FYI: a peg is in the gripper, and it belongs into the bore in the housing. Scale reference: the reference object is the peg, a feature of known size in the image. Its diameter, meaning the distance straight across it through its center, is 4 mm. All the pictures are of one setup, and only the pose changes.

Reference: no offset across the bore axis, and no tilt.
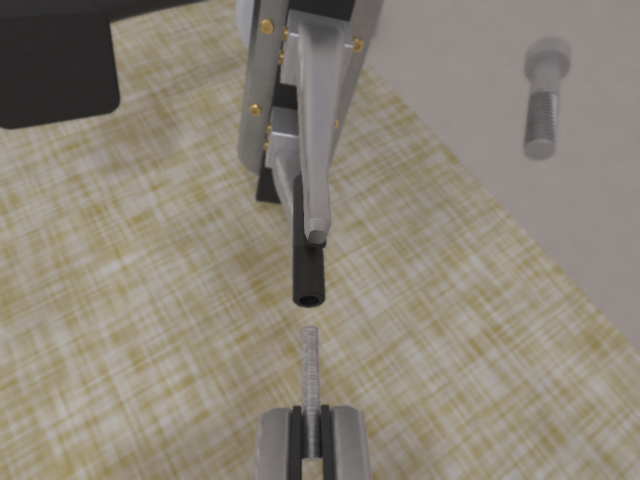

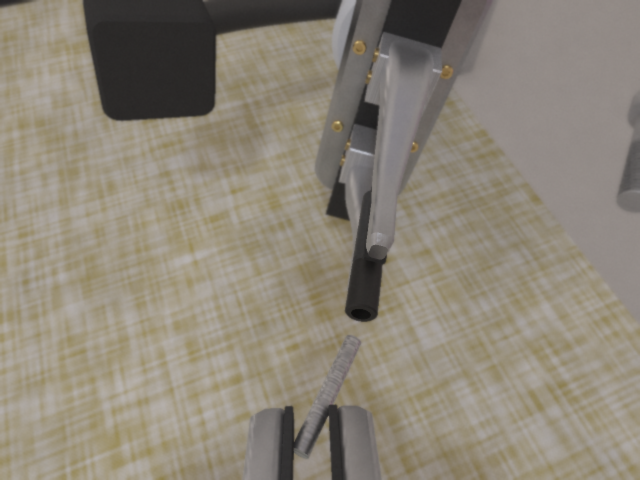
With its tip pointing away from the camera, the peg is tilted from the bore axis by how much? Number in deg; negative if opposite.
4

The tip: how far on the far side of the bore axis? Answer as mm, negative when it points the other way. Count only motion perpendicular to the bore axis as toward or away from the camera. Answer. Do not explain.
0.6
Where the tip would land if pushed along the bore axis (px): (357, 314)
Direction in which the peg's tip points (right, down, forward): [0.42, -0.66, 0.62]
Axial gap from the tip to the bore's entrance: 6.9 mm
